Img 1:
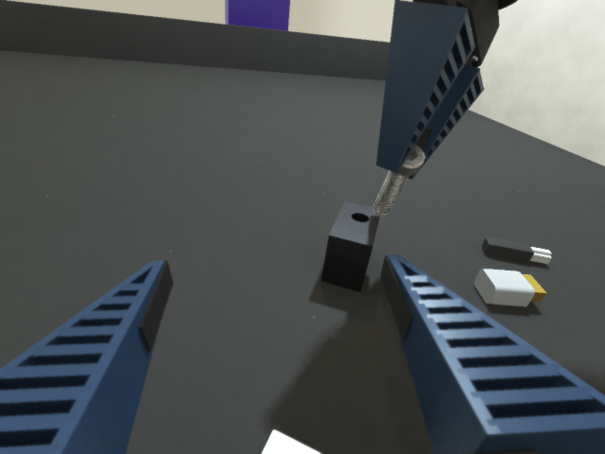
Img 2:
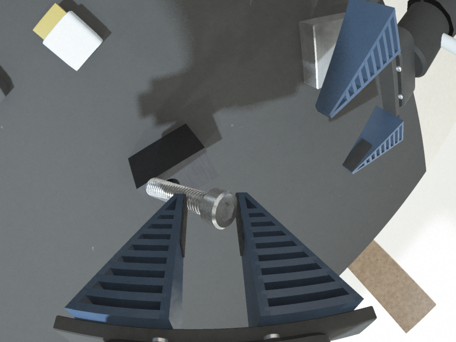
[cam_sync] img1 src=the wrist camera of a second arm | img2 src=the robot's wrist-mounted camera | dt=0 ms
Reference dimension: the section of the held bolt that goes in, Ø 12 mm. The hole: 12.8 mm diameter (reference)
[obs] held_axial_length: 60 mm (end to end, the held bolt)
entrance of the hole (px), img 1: (360, 217)
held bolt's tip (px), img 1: (380, 208)
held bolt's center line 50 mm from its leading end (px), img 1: (403, 164)
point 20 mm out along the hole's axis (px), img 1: (366, 192)
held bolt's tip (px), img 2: (153, 186)
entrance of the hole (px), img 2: (170, 186)
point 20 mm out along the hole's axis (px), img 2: (180, 205)
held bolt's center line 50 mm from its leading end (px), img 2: (211, 205)
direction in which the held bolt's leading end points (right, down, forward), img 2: [-0.77, -0.14, 0.63]
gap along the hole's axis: 6.0 mm
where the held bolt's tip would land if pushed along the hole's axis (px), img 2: (151, 181)
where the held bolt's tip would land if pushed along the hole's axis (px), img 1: (378, 216)

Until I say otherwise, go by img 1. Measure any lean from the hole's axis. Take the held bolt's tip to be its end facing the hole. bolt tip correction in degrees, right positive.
6

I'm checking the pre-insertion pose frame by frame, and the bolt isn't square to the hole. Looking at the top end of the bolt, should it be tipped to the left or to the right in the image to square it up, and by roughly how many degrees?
To the left, about 6°

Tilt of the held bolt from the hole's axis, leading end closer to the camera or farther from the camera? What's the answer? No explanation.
farther

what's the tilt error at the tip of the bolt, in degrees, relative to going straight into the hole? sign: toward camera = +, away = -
-30°

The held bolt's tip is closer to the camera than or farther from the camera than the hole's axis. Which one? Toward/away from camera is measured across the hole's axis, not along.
farther

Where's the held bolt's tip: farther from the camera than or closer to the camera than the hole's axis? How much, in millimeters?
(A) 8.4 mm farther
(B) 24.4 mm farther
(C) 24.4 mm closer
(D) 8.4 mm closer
A
